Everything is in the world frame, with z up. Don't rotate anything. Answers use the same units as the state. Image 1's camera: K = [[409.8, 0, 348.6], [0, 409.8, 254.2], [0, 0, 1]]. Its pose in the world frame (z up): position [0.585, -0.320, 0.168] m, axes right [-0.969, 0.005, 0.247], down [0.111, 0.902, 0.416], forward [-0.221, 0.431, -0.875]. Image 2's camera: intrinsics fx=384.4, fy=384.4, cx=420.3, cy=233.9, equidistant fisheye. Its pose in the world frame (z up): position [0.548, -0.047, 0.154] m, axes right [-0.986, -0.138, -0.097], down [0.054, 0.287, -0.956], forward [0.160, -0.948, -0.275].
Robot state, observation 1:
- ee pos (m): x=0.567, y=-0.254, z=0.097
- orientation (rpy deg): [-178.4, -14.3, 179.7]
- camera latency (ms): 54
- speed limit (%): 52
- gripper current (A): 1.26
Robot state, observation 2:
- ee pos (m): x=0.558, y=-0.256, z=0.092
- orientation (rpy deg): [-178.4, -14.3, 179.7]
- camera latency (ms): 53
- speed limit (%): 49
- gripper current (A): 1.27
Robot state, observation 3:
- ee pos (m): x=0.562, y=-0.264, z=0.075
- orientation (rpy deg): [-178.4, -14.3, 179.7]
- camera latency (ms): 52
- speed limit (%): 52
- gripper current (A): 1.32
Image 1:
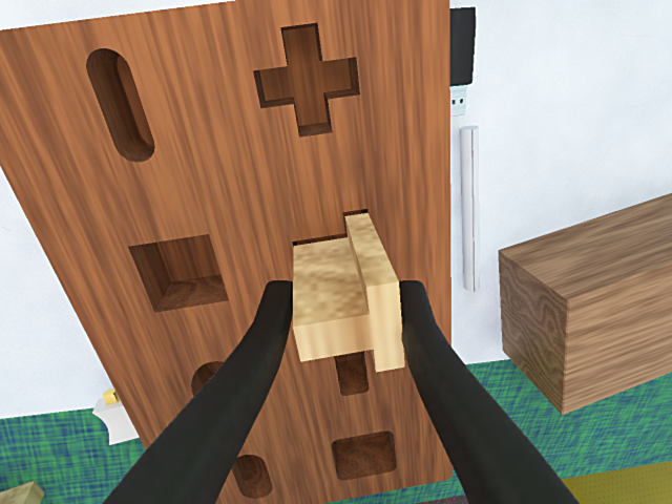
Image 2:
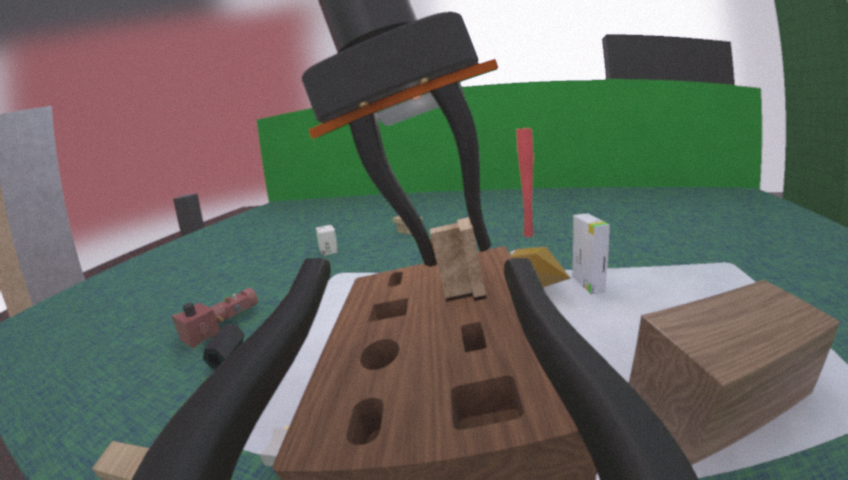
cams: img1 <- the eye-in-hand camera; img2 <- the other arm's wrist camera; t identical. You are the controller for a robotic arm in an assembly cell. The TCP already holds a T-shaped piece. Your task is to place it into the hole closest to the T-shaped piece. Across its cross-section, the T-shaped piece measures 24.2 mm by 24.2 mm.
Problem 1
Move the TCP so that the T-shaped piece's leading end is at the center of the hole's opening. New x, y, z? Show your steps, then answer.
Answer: Now at x=0.562, y=-0.264, z=0.075
Move by x=0.000, y=0.000, z=-0.003
x: 0.562 + 0.000 = 0.562
y: -0.264 + 0.000 = -0.264
z: 0.075 - 0.003 = 0.072
Answer: x=0.562, y=-0.264, z=0.072
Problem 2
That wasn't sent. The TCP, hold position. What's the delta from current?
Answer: x=0.000, y=0.000, z=0.000
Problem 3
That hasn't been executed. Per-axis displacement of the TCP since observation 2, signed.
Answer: x=0.004, y=-0.008, z=-0.017
